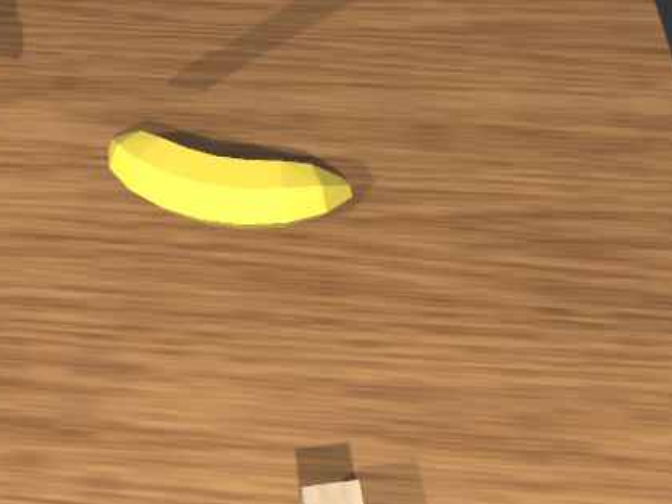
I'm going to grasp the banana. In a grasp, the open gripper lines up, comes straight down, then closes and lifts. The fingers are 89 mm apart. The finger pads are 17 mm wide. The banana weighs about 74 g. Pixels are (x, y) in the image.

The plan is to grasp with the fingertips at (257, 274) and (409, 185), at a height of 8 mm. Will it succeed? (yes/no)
no
